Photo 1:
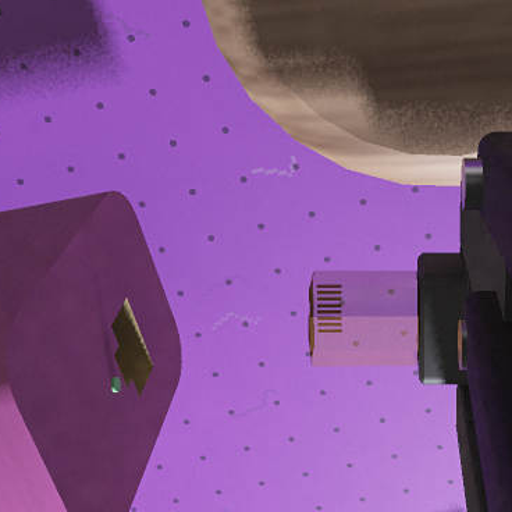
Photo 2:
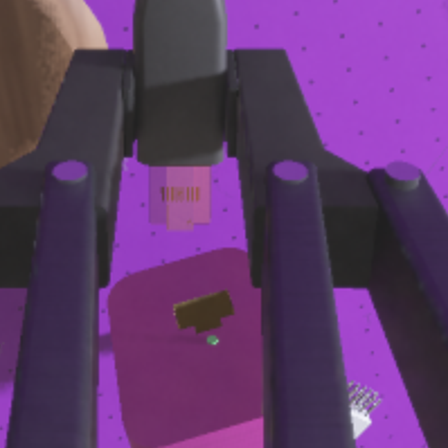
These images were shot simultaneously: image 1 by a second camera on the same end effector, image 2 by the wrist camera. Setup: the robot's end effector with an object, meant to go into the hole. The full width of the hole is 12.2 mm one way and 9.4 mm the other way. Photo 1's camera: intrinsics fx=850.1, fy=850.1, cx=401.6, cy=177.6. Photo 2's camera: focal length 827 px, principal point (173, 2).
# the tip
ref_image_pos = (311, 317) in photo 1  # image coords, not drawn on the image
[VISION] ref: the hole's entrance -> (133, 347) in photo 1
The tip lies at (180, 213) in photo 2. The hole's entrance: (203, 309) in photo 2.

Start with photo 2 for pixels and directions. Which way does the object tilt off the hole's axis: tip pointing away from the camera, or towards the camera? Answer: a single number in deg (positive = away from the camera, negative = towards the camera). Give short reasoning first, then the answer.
If it were straight, the object would be seen about 50° from end-on
It's seen about 52° from end-on
Its back end leans 52 - 50 = 2° away from the camera, so its tip points towards the camera
Final answer: -2

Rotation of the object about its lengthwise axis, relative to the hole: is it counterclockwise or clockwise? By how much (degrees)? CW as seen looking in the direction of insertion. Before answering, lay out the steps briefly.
Across its tip, its midline runs from (150, 213) to (209, 213)
Matched to the hole, that would run from (151, 216) to (208, 210)
So it's rolled about 10° clockwise
Final answer: clockwise, 10 degrees

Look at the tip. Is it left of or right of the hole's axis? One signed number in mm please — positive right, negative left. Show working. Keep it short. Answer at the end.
Tip at (180, 213), hole at (203, 309)
Gap along the axis ≈ 26.2 mm
Pushed straight in, it lands at (204, 309)
Its miss has a component of 1.1 px right
Scale that way ≈ 4.74 px/mm
Offset = 1.1 / 4.74 = 0.2 mm
Final answer: 0.2

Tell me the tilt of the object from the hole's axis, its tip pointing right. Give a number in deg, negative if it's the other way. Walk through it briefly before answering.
Tip at (180, 213)
30 mm back along its center line: (180, 79)
If it were straight, that would be at (147, 86)
The difference has a component of 33.3 px right
At about 5.48 px/mm, that's 33.3 / 5.48 = 6.1 mm
Its back end leans asin(6.1 / 30) = 12° that way, so its tip points left
Final answer: -12
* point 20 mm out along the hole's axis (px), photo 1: (268, 323)
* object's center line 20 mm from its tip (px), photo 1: (453, 317)
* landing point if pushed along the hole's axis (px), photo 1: (133, 348)

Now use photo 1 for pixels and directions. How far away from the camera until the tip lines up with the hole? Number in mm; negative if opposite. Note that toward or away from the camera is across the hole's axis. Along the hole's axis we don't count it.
-0.1

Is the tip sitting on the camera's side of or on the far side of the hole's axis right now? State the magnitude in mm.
far side, 0.1 mm
